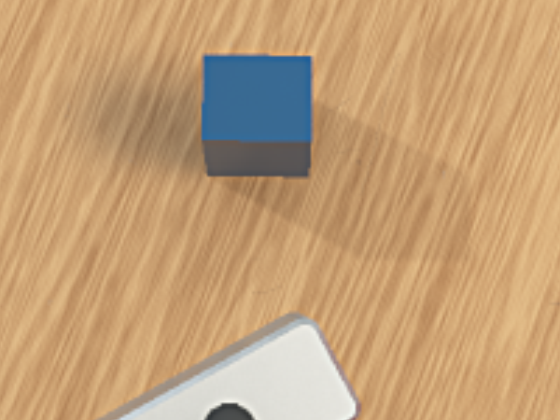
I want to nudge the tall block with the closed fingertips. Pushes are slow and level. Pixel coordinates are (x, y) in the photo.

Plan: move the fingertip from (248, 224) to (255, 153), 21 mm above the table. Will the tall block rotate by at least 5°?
No

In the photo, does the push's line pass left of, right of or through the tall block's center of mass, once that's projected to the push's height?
Through it

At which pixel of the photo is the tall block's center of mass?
(257, 117)

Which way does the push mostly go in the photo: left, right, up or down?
up
